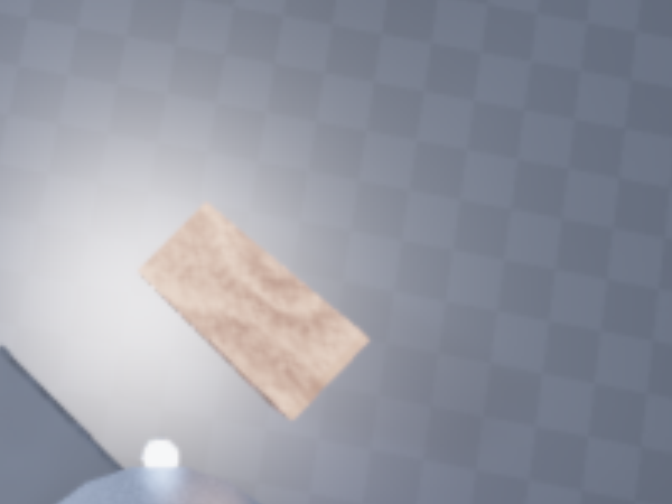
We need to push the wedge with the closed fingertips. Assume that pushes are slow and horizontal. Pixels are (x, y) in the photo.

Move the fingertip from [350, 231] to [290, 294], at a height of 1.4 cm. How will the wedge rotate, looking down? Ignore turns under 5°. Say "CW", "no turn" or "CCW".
no turn
